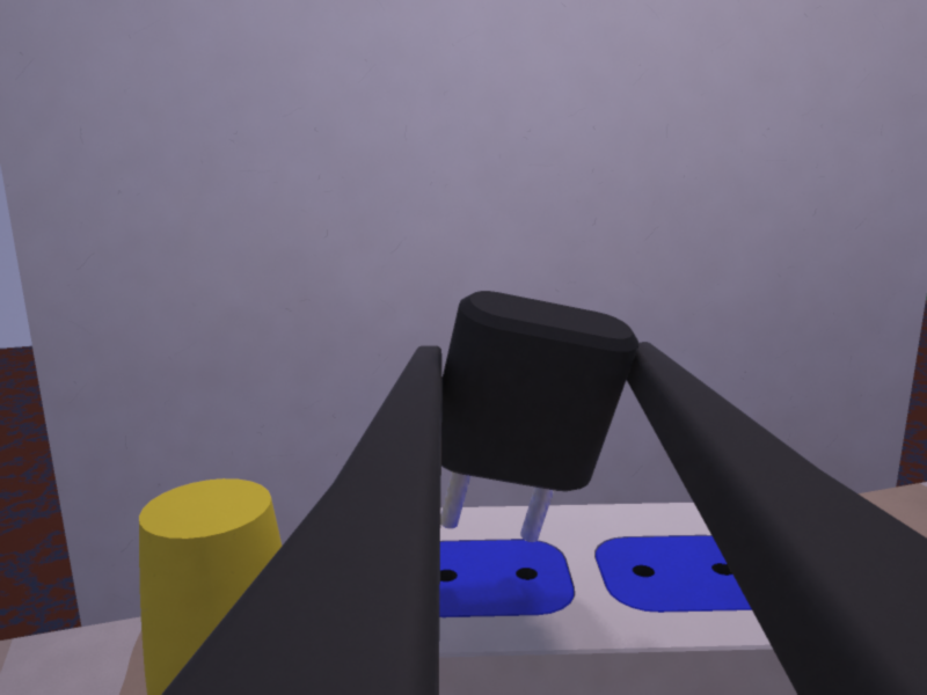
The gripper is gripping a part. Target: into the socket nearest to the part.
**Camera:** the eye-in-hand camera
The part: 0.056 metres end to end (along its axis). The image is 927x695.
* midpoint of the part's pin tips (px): (488, 530)
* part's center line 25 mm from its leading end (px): (514, 441)
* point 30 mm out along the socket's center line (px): (486, 457)
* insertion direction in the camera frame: [0.01, 0.96, 0.27]
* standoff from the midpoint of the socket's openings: 12.1 mm
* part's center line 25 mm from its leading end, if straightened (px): (488, 429)
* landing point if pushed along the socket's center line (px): (488, 576)
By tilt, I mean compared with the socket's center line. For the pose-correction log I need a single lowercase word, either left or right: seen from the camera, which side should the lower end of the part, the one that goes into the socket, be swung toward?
right
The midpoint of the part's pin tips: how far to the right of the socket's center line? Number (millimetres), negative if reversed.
0.6
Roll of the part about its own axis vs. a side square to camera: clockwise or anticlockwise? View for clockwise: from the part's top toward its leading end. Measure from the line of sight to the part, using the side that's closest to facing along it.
anticlockwise
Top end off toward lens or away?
toward
